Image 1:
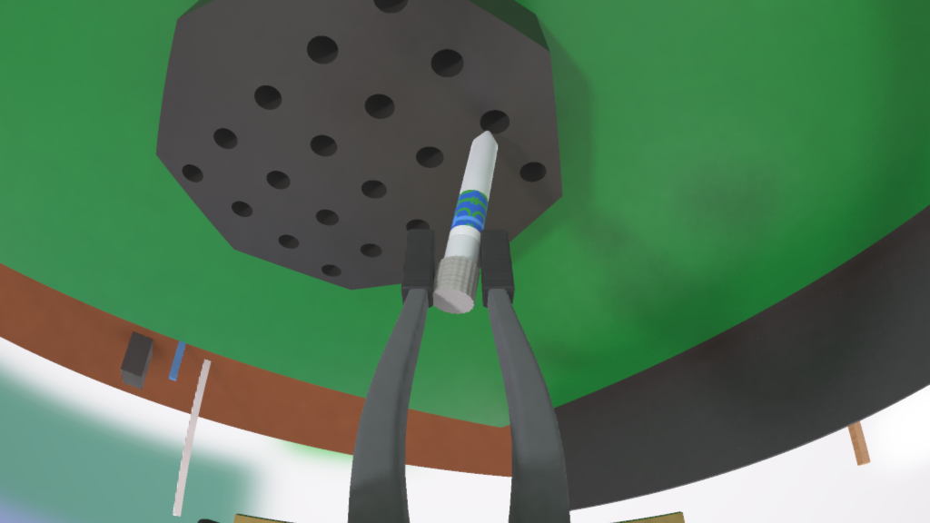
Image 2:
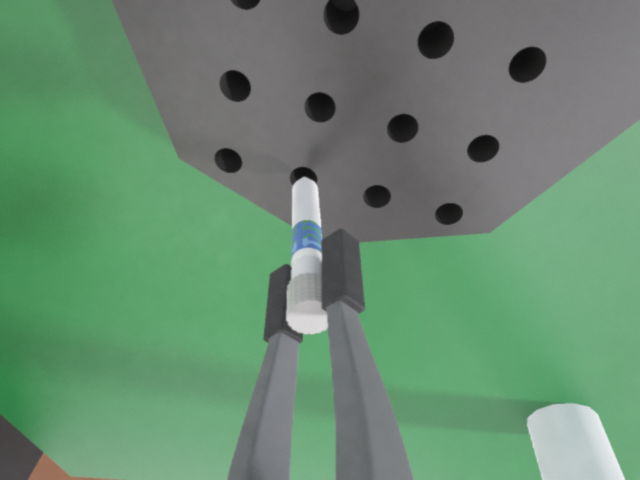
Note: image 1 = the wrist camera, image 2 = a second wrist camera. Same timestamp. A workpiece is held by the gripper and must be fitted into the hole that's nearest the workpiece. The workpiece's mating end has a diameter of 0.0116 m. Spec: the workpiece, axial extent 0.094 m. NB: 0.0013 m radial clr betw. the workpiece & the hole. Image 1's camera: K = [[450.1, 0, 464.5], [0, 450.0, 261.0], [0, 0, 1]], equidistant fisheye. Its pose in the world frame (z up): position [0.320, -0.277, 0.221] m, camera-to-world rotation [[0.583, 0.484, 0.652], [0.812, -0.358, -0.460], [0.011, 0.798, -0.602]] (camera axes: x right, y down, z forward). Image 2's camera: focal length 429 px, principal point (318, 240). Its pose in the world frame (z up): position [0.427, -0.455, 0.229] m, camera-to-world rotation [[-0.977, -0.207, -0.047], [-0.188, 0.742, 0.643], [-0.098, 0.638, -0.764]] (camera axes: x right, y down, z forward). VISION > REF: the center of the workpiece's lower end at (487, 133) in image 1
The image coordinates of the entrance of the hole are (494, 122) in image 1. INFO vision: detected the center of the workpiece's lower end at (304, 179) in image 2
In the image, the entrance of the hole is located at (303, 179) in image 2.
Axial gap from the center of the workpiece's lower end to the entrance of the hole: 6.6 mm
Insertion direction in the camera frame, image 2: [0.10, -0.64, 0.76]
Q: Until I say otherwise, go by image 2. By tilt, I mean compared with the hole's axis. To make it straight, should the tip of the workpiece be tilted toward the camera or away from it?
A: The tip should be tilted 7° toward the camera.
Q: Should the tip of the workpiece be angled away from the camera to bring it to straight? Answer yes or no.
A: no
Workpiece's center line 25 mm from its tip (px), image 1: (480, 166)
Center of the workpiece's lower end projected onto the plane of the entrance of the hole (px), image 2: (306, 172)
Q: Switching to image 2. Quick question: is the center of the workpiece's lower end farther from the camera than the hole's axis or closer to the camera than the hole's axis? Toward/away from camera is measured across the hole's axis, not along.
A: Closer
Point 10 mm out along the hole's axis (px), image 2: (300, 189)
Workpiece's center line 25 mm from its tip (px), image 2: (305, 205)
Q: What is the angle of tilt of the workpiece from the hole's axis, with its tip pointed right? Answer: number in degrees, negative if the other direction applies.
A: -7
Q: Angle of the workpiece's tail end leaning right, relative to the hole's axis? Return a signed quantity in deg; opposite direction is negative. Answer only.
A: 7
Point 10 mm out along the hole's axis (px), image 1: (496, 134)
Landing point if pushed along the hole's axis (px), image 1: (486, 125)
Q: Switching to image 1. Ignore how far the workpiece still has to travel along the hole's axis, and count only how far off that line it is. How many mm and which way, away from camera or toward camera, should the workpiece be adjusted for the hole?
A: 1.3 mm toward the camera.
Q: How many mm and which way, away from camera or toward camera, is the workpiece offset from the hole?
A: 1.3 mm away from the camera.
